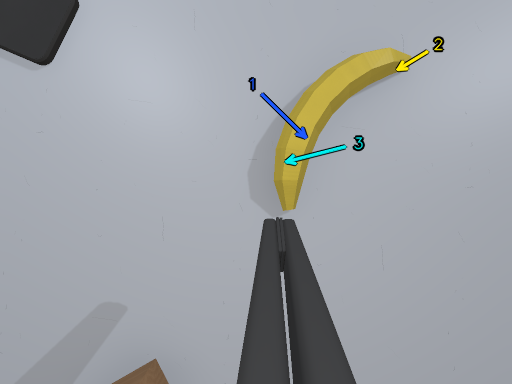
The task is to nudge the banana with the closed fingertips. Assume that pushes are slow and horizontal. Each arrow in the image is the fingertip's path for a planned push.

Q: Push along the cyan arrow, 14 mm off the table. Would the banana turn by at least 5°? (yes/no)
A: yes
